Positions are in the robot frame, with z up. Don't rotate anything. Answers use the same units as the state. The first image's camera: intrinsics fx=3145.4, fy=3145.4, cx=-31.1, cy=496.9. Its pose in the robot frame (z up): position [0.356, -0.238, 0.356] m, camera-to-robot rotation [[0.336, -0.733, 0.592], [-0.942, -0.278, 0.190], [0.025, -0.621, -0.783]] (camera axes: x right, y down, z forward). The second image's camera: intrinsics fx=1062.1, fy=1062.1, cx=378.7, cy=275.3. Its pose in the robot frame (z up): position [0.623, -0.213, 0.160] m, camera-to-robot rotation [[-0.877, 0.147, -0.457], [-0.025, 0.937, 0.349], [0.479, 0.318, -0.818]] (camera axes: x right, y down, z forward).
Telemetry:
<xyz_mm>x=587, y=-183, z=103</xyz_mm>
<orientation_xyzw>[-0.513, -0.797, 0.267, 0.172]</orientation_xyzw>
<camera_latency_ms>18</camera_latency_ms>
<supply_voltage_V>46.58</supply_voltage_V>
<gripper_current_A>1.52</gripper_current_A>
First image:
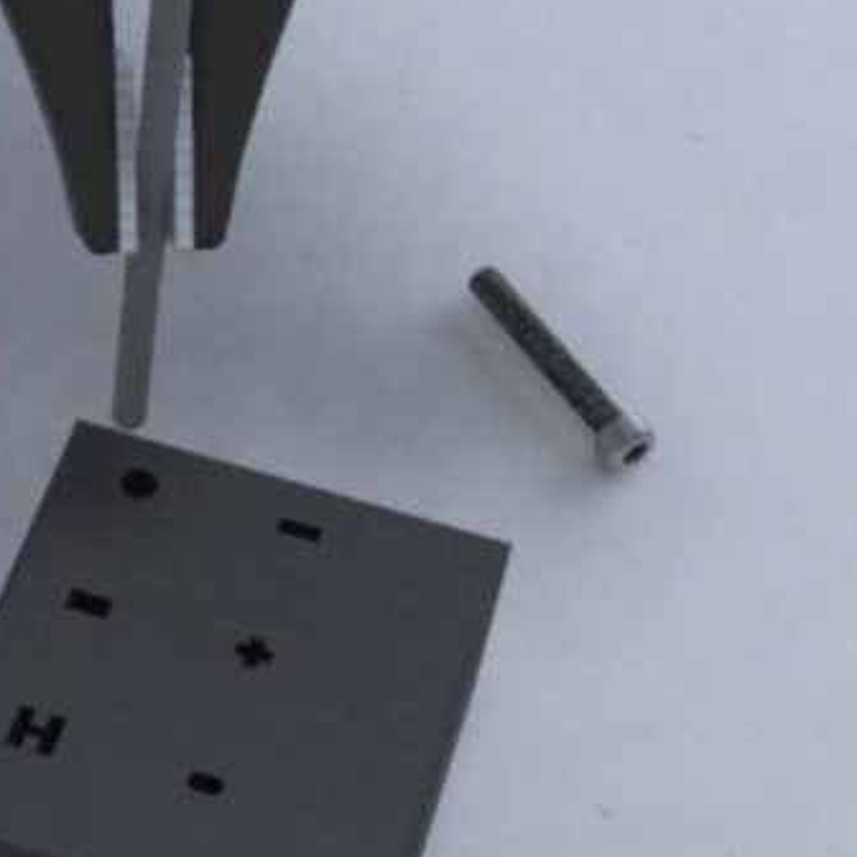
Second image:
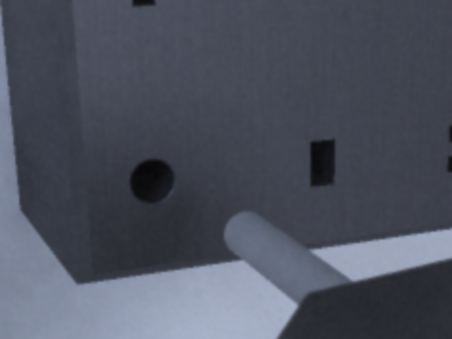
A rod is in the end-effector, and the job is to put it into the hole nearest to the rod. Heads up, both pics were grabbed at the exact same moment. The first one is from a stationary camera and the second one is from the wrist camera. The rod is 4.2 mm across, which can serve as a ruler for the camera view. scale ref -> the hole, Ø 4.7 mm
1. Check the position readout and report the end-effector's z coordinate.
103 mm
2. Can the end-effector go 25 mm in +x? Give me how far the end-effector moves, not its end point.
x=25, y=0, z=0
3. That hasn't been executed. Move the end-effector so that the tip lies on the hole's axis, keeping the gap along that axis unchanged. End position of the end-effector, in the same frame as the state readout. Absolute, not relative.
x=591, y=-184, z=103
